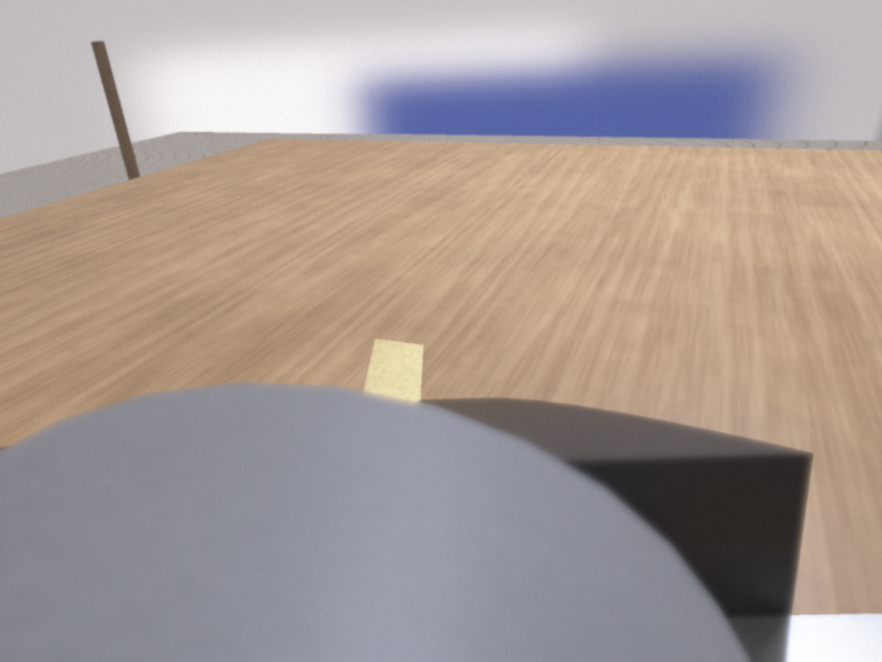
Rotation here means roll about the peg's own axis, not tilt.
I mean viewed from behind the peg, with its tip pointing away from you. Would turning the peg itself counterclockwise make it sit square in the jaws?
yes
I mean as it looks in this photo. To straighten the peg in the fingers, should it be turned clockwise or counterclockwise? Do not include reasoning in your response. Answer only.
counterclockwise
